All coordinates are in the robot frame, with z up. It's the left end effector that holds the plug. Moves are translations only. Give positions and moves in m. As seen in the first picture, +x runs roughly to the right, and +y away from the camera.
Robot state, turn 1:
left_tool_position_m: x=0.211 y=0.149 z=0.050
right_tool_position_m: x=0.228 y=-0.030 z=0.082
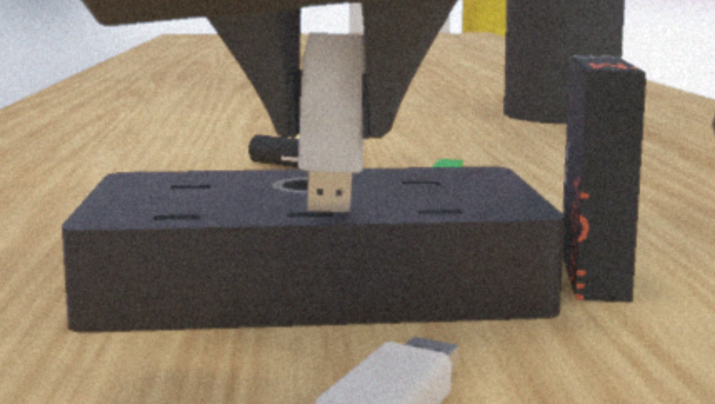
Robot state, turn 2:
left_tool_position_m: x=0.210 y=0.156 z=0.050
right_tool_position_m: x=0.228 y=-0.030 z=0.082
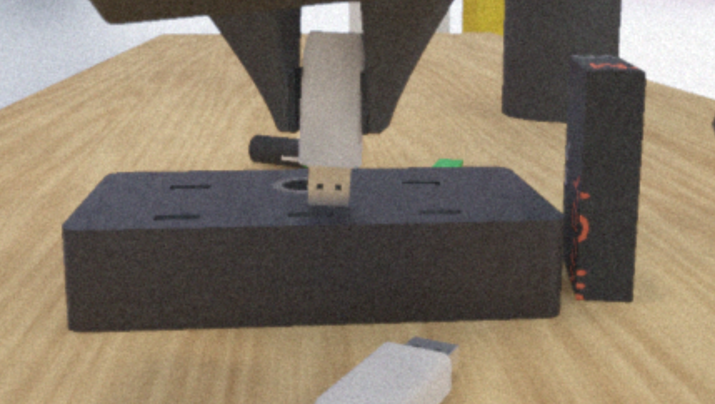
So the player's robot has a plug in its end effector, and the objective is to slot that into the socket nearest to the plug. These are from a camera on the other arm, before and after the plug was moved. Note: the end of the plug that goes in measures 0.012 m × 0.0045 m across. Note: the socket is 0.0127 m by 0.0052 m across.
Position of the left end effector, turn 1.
x=0.211 y=0.149 z=0.050
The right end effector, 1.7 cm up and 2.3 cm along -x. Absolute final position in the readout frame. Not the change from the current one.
x=0.205 y=-0.030 z=0.099
